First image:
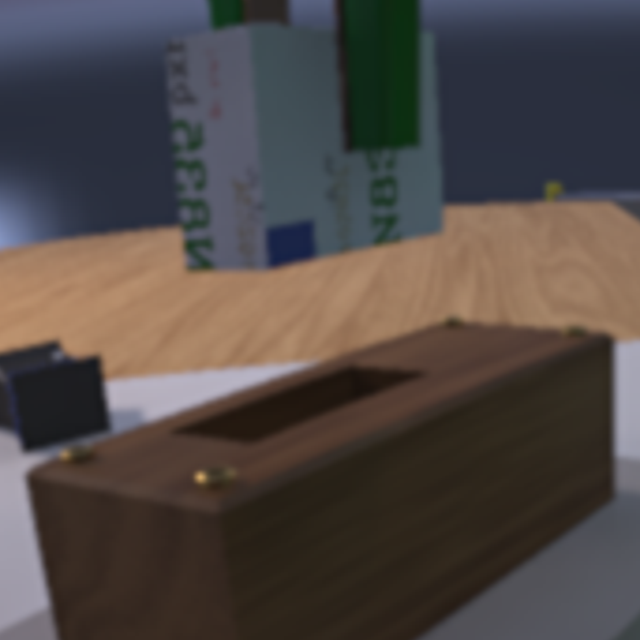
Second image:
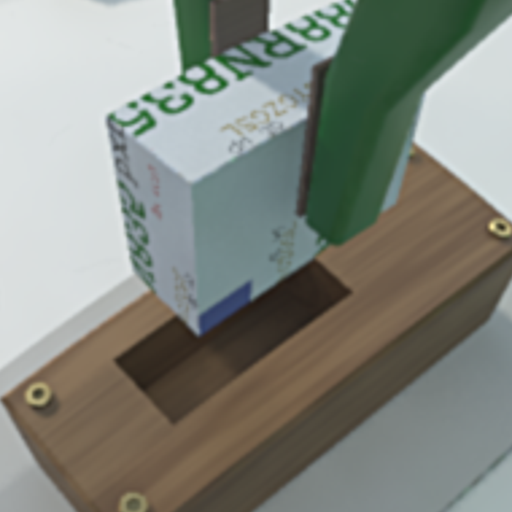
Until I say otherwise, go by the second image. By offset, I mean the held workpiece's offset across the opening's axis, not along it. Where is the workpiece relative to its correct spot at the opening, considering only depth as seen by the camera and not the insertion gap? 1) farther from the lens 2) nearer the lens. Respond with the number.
1

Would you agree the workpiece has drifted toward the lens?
No

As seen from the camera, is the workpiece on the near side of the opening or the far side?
far

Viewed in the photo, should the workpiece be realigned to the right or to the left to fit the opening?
Left
